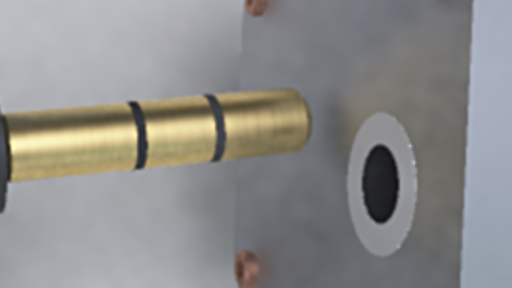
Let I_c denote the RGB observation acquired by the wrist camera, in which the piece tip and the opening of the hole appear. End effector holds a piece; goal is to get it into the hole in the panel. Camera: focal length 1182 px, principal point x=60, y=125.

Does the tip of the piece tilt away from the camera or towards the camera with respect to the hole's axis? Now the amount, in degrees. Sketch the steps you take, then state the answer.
Tip at x=302, y=119
20 mm back along its center line: x=101, y=138
If it were straight, that would be at x=100, y=114
The difference has a component of 0.1 px towards the camera
At about 2.65 px/mm, that's 0.1 / 2.65 = 0.0 mm
Its rear end leans asin(0.0 / 20) = 0° that way
So: 0°
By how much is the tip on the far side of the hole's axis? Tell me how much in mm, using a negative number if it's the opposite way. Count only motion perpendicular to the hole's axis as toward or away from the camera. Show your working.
Tip at x=302, y=119, hole at x=380, y=184
Gap along the axis ≈ 1.8 mm
Pushed straight in, it lands at x=320, y=119
Its miss has a component of 60.7 px away from the camera
Scale that way ≈ 4.93 px/mm
Offset = 60.7 / 4.93 = 12.3 mm
So: 12.3
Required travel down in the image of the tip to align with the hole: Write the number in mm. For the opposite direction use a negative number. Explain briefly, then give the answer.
Tip at x=302, y=119, hole at x=380, y=184
Gap along the axis ≈ 1.8 mm
Pushed straight in, it lands at x=320, y=119
Its miss has a component of 63.0 px up in the image
Scale that way ≈ 10.98 px/mm
Offset = 63.0 / 10.98 = 5.7 mm
So: 5.7
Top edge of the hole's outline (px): x=380, y=143
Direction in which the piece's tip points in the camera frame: [0.97, -0.09, 0.21]
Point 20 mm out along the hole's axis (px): x=157, y=181
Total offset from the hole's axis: 13.6 mm
